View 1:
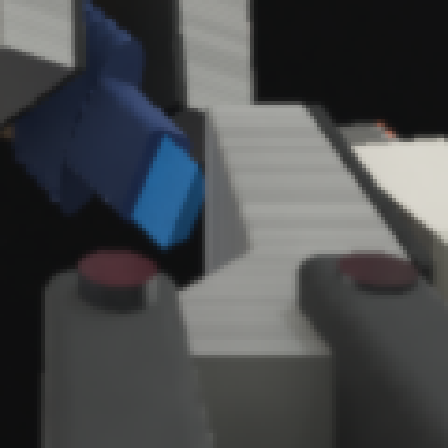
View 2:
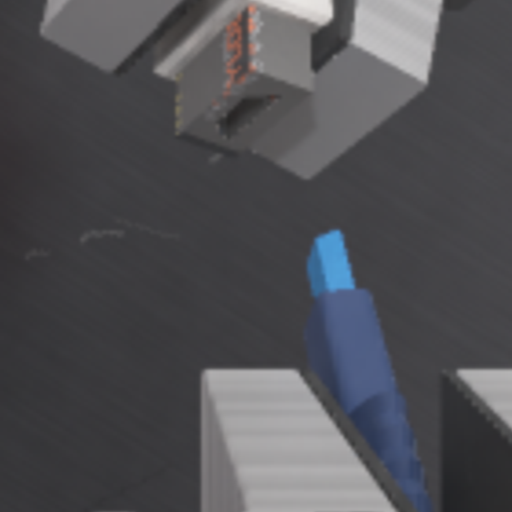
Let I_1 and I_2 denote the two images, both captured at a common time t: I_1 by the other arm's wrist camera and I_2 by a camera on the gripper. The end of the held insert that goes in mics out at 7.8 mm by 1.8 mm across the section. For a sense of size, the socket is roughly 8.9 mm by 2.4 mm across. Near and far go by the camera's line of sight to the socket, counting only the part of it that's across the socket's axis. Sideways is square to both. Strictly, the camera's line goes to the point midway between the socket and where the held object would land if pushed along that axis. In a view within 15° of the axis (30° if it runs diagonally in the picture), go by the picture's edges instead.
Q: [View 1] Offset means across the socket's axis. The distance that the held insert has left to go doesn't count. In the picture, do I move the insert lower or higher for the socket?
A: Move it higher in the picture.

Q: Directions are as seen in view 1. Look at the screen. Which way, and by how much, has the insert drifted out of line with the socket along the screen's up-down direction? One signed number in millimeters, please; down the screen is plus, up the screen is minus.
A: +9 mm

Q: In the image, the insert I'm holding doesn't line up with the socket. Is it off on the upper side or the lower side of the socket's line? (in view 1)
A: lower

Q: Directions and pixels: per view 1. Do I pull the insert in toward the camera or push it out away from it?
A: Push it out away from the camera, 5 mm.

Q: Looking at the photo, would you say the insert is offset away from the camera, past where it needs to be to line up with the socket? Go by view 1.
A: No

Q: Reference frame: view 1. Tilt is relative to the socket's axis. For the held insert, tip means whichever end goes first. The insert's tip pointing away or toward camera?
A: away

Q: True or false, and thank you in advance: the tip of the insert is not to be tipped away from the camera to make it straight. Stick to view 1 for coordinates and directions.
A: True

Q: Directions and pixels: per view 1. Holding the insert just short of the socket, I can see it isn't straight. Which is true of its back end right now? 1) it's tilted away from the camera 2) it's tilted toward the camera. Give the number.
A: 2
